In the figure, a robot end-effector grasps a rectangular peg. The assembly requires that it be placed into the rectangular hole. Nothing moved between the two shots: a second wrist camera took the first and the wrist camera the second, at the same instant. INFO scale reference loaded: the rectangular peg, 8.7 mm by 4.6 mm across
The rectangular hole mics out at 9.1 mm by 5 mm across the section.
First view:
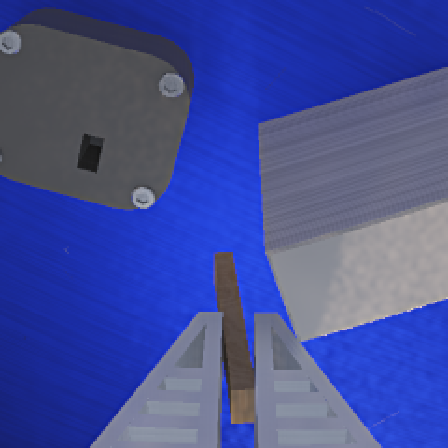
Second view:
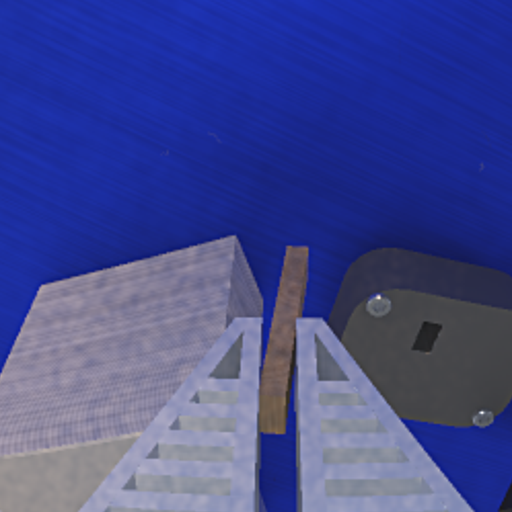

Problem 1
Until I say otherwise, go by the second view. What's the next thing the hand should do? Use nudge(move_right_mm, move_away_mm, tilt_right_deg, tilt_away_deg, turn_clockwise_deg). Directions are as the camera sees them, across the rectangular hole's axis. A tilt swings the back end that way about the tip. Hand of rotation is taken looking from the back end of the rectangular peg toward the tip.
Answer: nudge(27.8, 31.8, 5, 2, 14)

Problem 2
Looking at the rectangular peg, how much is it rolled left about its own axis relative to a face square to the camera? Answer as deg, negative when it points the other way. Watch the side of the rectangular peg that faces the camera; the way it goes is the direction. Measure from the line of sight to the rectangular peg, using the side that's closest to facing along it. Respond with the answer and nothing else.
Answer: +7
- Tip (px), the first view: (223, 267)
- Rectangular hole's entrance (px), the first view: (90, 153)
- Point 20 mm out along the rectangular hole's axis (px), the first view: (72, 187)
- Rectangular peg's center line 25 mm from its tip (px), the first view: (231, 327)
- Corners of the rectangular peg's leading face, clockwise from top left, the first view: (213, 252), (232, 252), (232, 282), (214, 282)
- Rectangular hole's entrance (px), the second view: (427, 337)
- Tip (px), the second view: (297, 263)
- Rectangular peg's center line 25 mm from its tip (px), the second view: (286, 328)
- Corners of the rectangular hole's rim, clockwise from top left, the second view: (423, 321), (442, 325), (430, 353), (411, 349)
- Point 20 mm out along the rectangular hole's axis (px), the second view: (439, 389)
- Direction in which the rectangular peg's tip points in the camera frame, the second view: [0.04, -0.33, 0.94]
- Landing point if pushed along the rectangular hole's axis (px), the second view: (297, 246)
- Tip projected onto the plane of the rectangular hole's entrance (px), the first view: (224, 253)
